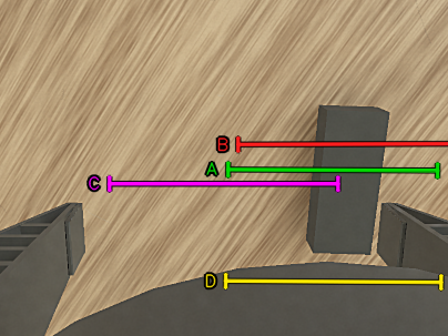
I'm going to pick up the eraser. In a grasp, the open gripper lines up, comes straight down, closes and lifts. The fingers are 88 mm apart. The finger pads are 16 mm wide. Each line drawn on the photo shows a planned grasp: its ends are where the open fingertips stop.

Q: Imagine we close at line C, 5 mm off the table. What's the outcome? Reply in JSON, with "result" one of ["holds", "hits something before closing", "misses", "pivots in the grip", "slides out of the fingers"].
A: {"result": "hits something before closing"}
